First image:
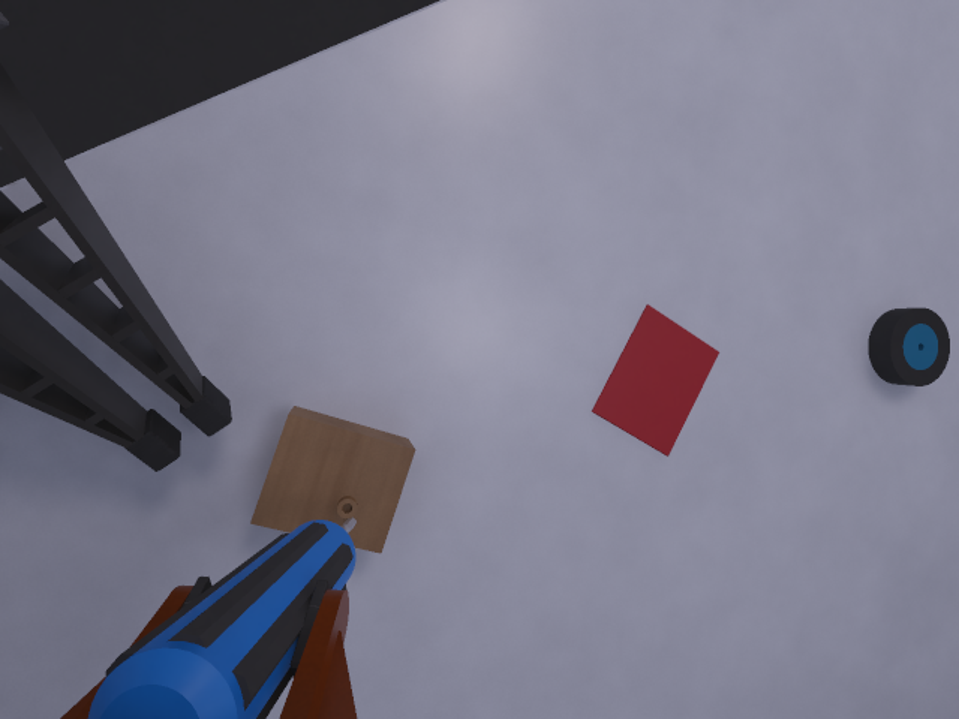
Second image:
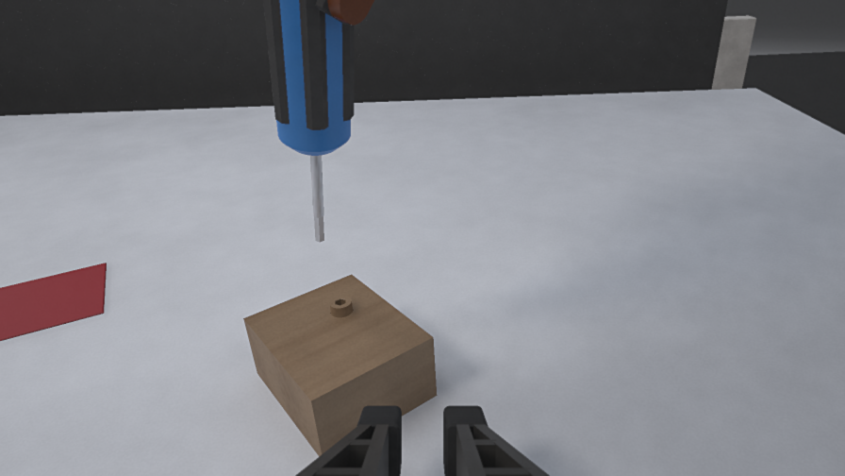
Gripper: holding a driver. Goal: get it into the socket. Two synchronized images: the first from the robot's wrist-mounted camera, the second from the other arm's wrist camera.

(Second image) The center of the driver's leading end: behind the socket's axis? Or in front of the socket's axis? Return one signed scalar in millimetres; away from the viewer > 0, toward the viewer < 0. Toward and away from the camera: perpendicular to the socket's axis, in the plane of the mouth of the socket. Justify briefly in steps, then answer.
The second image: tip at (319,239), socket at (340,301)
The first image: tip at (351,522), socket at (347,508)
Let g be the gap along the axis, d the offset away from the second image's camera, and s the offset to the right in the second image
s ≈ -3.5 mm
In the second image it looks 20.5 mm out along the axis: 0.84 g + 0.55 d + 0.01 s = 20.5
In the first image it looks 1.4 mm across the axis (right is positive): 0.72 d - 0.7 s = 1.4
Solving: g = 25.4 mm, d = -1.5 mm
So: -1.5
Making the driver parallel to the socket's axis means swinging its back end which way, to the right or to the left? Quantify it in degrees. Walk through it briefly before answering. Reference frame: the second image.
Tip at (319,239)
50 mm back along its center line: (312,93)
If it were straight, that would be at (294,79)
The difference has a component of 16.2 px to the right
At about 3.8 px/mm, that's 16.2 / 3.8 = 4.3 mm
Its back end leans asin(4.3 / 50) = 5° that way, so its tip points to the left
So: left, 5°
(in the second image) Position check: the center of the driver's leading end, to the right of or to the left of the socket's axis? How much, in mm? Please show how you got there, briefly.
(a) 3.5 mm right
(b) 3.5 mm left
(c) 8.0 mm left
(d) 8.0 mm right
Tip at (319,239), socket at (340,301)
Gap along the axis ≈ 25.4 mm
Pushed straight in, it lands at (330,305)
Its miss has a component of 10.4 px to the left
Scale that way ≈ 2.99 px/mm
Offset = 10.4 / 2.99 = 3.5 mm
So: b
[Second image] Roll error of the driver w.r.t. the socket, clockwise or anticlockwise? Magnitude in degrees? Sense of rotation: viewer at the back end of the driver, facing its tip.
Unclear from this view: probably between 37° clockwise and 6° anticlockwise. A closer look or another angle would help.
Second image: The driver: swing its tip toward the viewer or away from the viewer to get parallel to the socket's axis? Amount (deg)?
toward, 14°
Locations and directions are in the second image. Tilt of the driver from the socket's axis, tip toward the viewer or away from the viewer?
away
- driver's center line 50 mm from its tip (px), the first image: (304,572)
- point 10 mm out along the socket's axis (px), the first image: (347,517)
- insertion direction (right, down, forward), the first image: [-0.25, -0.01, 0.97]
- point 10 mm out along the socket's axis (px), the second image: (336,276)
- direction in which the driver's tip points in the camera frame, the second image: [-0.08, 0.76, 0.65]
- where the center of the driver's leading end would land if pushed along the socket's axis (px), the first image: (350,499)
